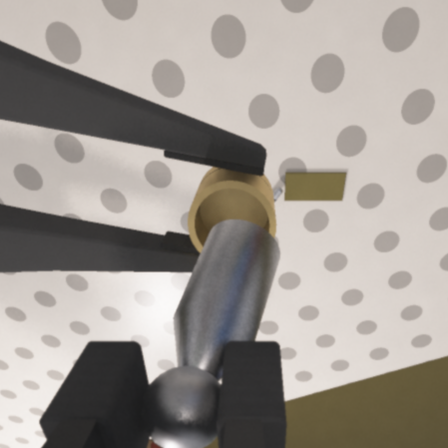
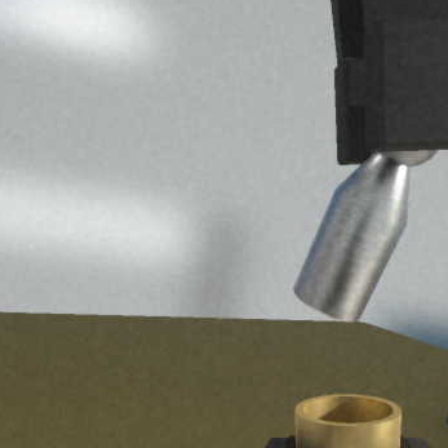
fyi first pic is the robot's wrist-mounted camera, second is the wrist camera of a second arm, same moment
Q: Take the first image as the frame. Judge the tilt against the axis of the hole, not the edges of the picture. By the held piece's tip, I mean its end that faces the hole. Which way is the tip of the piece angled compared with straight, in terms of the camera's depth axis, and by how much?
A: Toward the camera, 24°
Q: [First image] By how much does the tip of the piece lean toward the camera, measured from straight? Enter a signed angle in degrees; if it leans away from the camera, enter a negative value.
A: 24°
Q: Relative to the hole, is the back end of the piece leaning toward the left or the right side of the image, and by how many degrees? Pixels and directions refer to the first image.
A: Toward the left side, 12 degrees
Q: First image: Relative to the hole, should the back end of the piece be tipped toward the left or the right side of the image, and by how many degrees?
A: Toward the right side, 12 degrees
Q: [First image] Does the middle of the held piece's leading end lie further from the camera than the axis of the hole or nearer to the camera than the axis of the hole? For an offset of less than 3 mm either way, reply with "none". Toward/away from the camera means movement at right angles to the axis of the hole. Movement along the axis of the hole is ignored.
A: nearer
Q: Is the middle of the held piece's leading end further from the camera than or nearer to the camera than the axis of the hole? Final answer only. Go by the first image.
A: nearer
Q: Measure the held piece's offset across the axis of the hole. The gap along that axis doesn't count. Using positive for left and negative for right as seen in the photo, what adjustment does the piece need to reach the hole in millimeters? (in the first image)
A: +3.8 mm
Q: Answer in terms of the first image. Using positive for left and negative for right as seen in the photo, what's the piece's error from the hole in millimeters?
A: -3.8 mm
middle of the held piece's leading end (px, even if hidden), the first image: [244, 247]
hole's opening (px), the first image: [232, 227]
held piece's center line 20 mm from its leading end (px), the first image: [219, 316]
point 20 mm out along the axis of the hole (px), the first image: [228, 257]
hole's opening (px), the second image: [348, 408]
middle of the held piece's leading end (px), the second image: [326, 304]
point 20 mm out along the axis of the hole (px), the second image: [349, 327]
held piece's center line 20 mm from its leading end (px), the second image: [363, 223]
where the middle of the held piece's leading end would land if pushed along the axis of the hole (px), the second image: [325, 404]
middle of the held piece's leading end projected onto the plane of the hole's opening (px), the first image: [247, 210]
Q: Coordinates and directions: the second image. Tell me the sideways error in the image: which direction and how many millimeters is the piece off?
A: Left, 5.6 mm
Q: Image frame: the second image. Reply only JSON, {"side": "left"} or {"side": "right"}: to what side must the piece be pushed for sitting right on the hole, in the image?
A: {"side": "right"}
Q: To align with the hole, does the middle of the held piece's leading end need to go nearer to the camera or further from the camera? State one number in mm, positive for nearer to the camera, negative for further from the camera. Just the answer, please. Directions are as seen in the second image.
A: 3.3
